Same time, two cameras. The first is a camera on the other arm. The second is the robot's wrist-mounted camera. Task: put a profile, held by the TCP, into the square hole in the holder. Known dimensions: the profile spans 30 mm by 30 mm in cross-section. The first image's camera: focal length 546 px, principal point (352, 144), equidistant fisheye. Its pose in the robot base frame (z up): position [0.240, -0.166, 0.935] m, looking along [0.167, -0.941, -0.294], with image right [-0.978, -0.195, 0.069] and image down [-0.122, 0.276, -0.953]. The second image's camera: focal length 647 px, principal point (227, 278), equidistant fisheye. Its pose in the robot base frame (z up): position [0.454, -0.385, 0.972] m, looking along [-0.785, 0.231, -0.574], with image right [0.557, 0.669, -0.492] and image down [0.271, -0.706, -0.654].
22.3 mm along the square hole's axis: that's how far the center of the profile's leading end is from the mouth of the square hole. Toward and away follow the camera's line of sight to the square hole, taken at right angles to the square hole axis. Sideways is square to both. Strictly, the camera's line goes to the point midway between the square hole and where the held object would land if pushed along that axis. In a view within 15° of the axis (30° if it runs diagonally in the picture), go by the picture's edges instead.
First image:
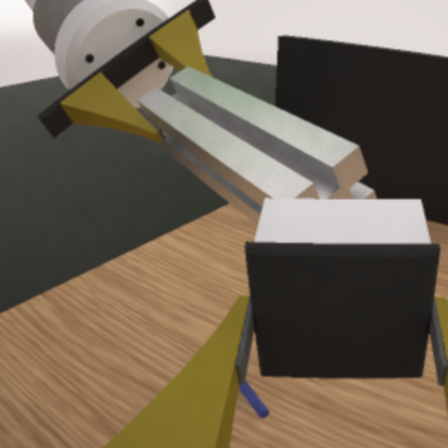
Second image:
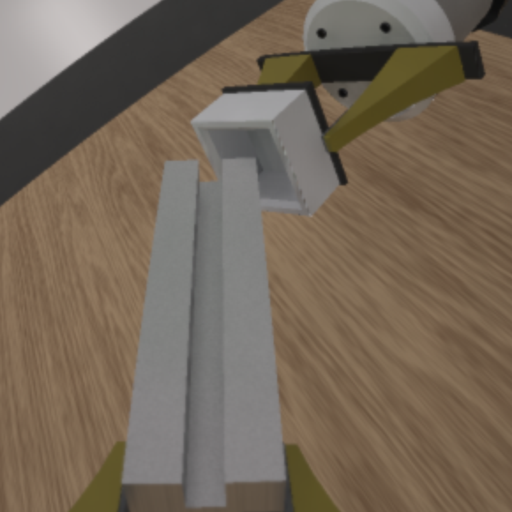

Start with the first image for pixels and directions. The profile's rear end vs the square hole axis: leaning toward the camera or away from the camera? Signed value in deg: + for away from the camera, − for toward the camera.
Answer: +2

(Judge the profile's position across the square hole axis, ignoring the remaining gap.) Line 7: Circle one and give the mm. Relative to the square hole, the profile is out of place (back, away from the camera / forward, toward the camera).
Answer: Forward, toward the camera, 2.8 mm

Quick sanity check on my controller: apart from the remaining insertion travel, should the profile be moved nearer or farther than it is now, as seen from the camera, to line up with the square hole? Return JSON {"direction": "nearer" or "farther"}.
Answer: {"direction": "farther"}

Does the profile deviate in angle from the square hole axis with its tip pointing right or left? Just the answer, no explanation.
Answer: Right

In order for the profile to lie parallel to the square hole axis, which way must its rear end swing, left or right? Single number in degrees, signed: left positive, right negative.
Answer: -40

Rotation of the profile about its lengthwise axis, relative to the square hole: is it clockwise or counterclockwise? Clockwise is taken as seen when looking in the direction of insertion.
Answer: Clockwise

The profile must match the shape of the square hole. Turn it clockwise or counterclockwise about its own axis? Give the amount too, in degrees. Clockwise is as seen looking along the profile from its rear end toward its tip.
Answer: 21° counterclockwise

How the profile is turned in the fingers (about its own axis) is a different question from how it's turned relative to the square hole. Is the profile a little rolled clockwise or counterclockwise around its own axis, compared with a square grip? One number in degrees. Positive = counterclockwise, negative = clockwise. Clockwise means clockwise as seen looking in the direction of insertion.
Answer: +4

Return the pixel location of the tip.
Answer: (337, 210)

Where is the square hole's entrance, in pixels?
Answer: (342, 261)

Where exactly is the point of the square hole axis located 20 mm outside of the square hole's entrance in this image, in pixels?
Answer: (342, 222)

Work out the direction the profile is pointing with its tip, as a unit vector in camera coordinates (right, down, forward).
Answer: [0.65, 0.31, -0.69]

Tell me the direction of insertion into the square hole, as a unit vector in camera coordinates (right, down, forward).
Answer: [0.01, 0.42, -0.91]

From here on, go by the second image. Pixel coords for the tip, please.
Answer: (212, 198)

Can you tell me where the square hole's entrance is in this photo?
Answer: (249, 168)

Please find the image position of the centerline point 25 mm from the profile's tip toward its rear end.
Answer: (211, 239)

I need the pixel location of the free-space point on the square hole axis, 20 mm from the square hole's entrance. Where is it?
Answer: (216, 200)

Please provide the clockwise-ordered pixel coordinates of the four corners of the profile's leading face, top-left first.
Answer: (165, 161), (255, 157), (256, 232), (172, 235)

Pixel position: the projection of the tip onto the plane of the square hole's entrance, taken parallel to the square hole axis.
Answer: (249, 161)

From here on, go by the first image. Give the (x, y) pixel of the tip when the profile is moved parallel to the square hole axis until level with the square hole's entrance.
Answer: (336, 252)

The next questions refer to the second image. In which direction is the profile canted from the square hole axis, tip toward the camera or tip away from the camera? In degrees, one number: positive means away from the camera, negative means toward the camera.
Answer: +35

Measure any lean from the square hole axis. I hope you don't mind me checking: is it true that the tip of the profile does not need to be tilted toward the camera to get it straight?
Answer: No

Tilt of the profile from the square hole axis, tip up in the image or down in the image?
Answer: Up

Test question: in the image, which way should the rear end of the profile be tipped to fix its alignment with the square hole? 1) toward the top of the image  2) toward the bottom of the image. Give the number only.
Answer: 1
